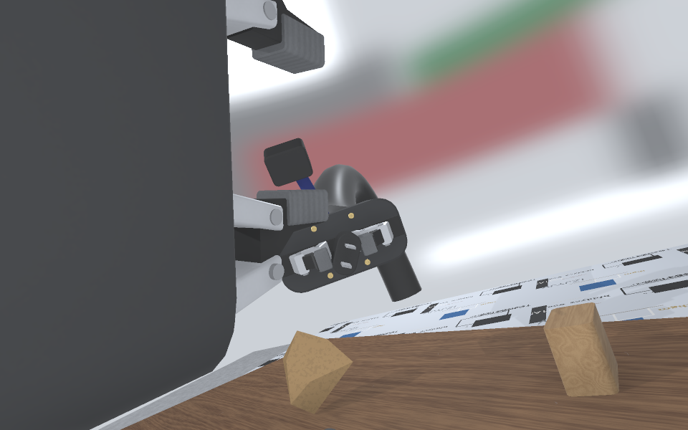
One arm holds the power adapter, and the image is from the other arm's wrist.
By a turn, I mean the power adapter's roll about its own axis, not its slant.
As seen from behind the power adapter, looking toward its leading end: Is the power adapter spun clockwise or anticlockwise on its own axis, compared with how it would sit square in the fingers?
Anticlockwise

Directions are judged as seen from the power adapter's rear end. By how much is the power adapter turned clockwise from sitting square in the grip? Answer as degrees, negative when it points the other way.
-32
